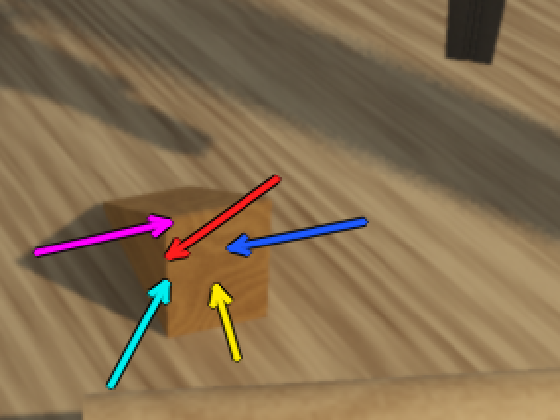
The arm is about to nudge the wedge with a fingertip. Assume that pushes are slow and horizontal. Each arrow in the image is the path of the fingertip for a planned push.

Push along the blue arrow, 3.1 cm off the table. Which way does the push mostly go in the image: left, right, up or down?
left

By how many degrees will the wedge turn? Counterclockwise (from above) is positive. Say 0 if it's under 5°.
-27
